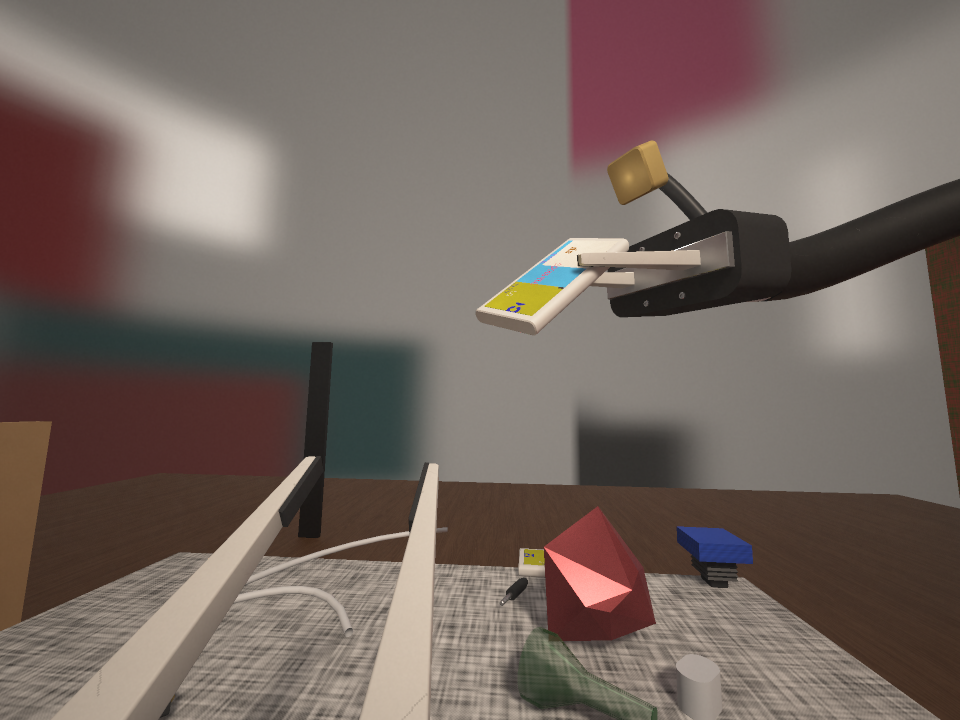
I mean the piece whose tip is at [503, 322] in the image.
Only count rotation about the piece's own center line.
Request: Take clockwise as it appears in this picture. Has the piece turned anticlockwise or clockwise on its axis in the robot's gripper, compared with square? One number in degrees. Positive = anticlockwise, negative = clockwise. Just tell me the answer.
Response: -26.2
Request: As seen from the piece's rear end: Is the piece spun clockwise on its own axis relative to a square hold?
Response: No
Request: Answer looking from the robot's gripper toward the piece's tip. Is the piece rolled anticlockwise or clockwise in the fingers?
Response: Anticlockwise
